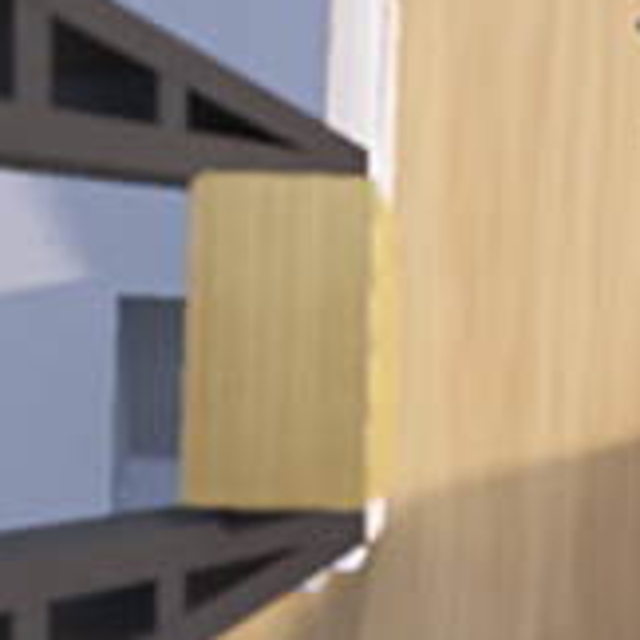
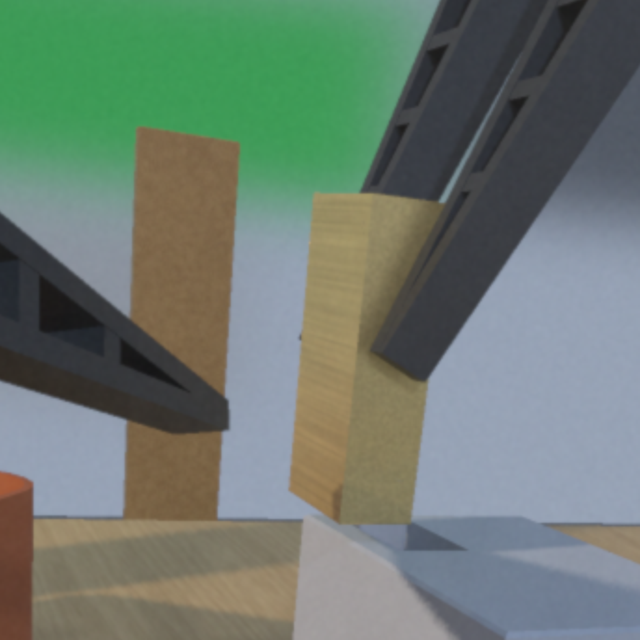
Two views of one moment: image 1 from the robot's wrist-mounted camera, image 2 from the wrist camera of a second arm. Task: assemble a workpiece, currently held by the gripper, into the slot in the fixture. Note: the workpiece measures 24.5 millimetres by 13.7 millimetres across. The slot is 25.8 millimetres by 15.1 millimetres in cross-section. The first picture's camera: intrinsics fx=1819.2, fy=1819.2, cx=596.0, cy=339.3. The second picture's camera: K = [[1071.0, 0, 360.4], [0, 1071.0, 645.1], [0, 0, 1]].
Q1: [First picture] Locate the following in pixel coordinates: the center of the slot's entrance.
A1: x=185, y=419
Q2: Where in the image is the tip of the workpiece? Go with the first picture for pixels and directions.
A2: x=331, y=360
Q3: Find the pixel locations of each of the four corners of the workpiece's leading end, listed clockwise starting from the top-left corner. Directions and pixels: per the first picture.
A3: x=267, y=238, x=402, y=242, x=395, y=481, x=260, y=478
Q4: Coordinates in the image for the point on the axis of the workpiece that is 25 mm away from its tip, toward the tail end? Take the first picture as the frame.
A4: x=311, y=352
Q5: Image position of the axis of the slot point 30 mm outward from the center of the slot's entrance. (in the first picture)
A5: x=130, y=432
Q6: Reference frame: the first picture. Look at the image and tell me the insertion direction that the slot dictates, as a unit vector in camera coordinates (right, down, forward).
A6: [-0.06, 0.00, 1.00]
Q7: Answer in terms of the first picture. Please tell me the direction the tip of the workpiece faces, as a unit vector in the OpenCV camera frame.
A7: [-0.07, 0.04, 1.00]
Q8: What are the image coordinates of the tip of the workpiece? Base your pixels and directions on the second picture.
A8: x=347, y=506
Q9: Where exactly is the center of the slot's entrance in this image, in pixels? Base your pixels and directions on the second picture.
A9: x=403, y=534
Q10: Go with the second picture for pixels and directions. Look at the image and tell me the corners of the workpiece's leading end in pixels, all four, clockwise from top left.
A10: x=288, y=490, x=354, y=491, x=410, y=524, x=339, y=524
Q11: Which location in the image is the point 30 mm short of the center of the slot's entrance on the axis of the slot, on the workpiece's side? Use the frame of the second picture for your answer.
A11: x=421, y=377
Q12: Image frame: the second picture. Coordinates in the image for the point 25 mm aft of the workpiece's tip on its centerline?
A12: x=361, y=366
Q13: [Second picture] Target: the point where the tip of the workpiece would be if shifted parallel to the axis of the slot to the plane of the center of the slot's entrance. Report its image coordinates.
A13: x=343, y=542
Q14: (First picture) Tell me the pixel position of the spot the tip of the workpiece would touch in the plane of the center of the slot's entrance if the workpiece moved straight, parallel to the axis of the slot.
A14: x=337, y=359
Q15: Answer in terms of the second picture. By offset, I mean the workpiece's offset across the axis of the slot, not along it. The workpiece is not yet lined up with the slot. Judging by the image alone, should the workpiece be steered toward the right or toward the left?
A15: Toward the right
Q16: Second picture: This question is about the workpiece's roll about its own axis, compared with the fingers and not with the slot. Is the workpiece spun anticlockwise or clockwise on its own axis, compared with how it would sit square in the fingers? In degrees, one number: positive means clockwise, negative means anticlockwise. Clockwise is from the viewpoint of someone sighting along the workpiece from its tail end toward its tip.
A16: 1
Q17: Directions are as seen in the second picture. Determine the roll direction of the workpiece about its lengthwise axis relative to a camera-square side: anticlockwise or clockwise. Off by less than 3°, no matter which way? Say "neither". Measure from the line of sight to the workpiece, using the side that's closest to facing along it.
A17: Anticlockwise
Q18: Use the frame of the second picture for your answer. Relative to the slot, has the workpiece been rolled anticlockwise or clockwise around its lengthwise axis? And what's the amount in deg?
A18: 0°
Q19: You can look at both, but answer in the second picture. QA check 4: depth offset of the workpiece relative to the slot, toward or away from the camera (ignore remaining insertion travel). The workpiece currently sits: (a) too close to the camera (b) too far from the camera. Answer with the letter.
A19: a
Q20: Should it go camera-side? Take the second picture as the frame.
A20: No.
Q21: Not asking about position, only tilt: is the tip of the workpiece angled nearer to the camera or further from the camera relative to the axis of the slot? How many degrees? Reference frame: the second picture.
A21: 2° further
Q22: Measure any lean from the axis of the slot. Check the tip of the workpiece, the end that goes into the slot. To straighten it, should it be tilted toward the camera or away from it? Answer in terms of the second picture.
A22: Toward the camera
